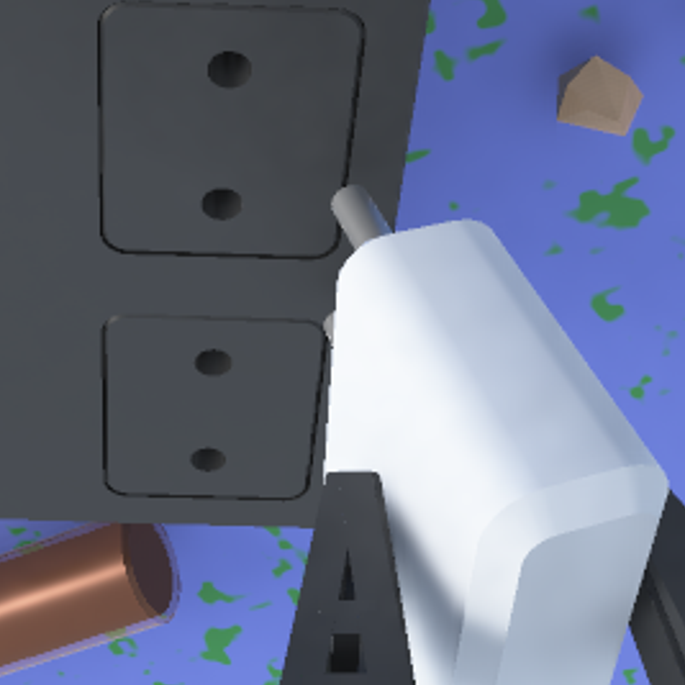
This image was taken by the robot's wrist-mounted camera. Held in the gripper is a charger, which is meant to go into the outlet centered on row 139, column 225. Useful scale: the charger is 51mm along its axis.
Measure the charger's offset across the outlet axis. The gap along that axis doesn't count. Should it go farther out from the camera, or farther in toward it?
Farther in toward the camera, 15.8 mm.
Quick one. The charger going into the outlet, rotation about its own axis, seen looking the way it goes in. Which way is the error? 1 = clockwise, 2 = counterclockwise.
2
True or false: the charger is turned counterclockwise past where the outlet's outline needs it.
True
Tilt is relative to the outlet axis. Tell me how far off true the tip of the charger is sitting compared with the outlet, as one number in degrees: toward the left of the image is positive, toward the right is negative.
17°
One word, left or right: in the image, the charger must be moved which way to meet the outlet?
left
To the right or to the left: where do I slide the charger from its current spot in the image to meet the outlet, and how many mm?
To the left, 12.5 mm
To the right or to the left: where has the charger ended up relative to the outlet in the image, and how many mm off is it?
To the right, 12.5 mm
